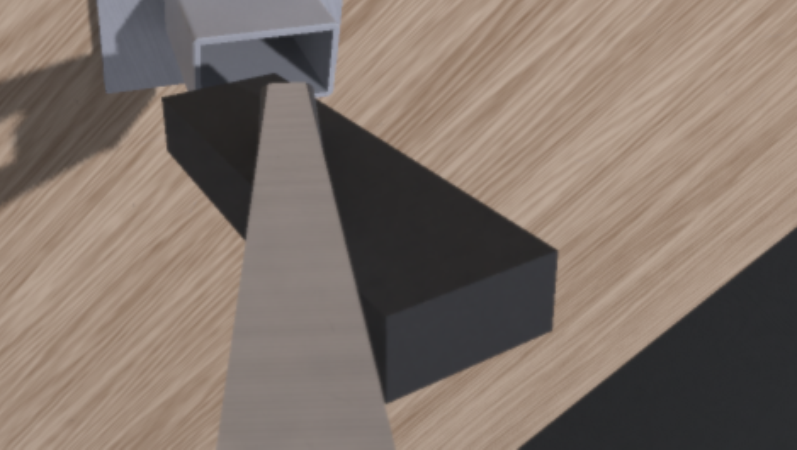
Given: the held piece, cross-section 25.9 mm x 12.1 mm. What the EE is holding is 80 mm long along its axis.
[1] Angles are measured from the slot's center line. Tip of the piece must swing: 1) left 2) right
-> 2

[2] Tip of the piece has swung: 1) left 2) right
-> 1

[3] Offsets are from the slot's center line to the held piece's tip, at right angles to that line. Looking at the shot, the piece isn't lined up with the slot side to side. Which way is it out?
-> Left

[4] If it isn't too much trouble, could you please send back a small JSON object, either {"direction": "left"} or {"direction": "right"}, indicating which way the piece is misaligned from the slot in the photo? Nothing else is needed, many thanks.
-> {"direction": "left"}

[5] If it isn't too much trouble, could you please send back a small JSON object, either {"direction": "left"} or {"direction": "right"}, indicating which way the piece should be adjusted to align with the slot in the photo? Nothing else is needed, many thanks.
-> {"direction": "right"}

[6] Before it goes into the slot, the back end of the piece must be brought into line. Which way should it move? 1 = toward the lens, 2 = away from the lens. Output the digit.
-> 2

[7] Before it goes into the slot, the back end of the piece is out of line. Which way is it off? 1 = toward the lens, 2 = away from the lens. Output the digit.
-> 1

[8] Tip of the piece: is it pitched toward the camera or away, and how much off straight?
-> Away, 10°
